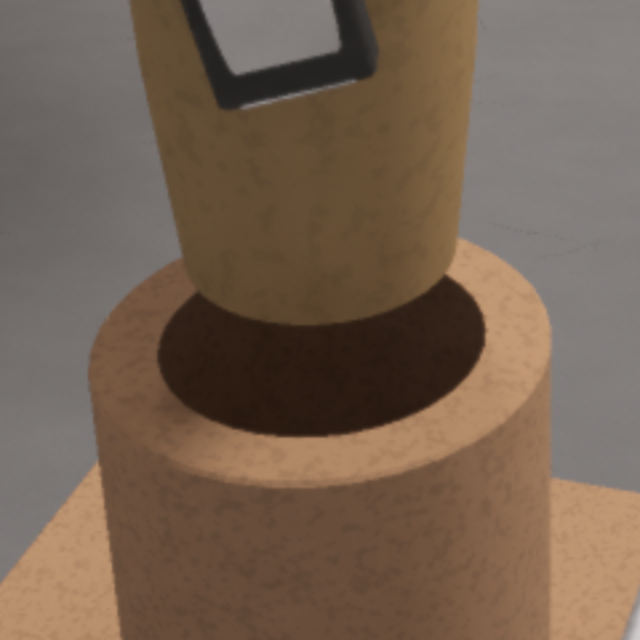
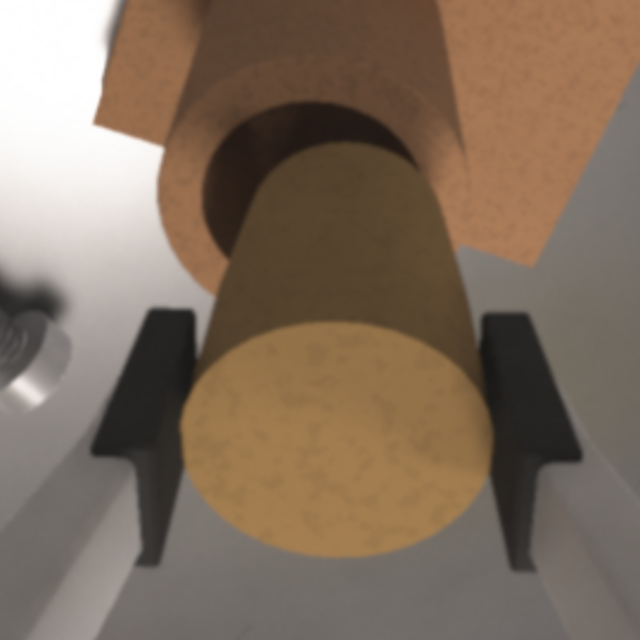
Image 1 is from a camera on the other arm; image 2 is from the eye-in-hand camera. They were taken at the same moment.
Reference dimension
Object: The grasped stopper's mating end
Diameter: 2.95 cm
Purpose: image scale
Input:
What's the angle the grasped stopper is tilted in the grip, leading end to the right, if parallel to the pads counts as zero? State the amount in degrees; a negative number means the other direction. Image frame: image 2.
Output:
+1

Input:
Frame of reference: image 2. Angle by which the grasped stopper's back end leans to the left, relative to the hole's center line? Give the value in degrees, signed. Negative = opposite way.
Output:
+1
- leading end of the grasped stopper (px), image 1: (322, 246)
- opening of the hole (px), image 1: (324, 336)
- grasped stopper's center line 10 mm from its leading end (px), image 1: (316, 154)
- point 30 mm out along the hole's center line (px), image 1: (307, 49)
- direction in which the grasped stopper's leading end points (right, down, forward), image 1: [-0.04, 0.89, 0.45]
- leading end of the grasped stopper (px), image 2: (346, 230)
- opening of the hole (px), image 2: (312, 203)
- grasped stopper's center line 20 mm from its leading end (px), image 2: (342, 319)
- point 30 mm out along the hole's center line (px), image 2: (303, 334)
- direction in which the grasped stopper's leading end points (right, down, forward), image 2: [0.03, -0.55, 0.83]
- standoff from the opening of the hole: 7.0 mm
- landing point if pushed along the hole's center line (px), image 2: (347, 203)
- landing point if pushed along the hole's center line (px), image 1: (325, 309)

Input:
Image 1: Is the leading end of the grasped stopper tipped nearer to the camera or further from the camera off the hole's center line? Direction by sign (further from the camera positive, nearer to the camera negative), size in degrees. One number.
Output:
+1
